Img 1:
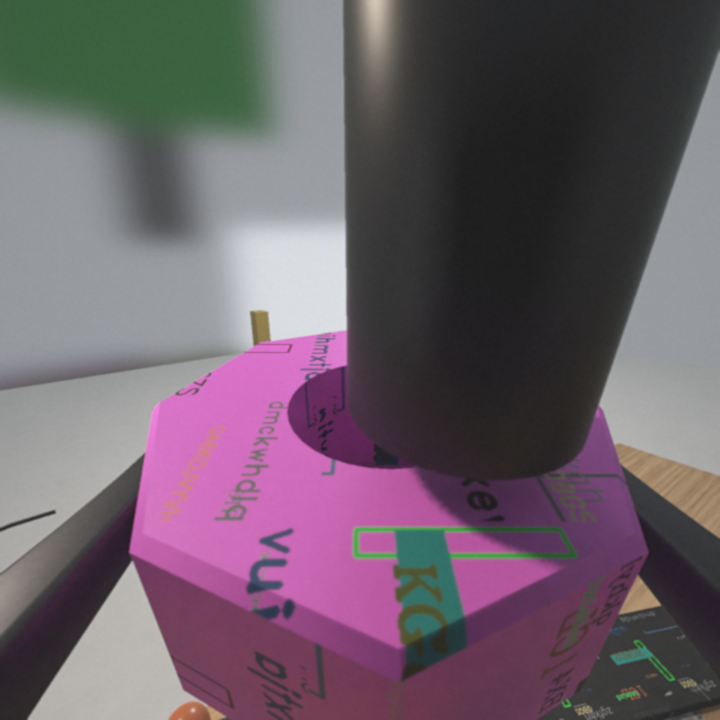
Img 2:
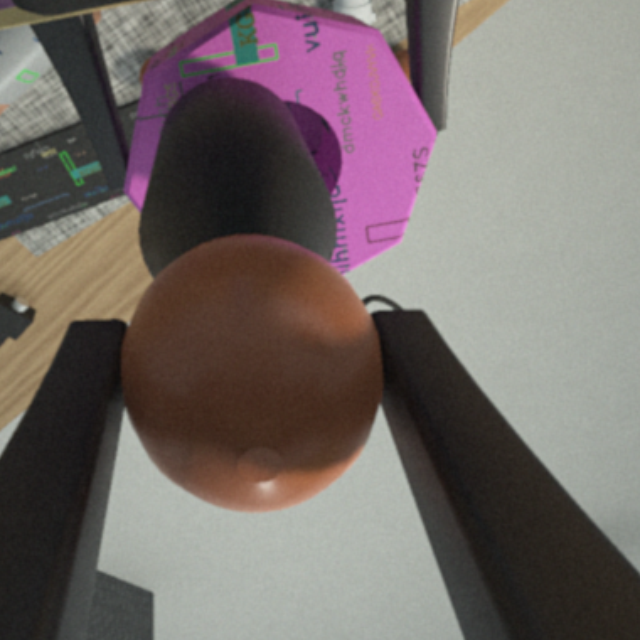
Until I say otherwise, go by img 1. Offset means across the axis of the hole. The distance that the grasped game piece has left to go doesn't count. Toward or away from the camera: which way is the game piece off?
Toward the camera

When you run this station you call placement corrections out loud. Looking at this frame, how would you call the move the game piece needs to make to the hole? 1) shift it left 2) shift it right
1

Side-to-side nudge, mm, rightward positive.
-10 mm

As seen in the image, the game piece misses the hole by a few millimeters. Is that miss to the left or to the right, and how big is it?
To the right, 10 mm
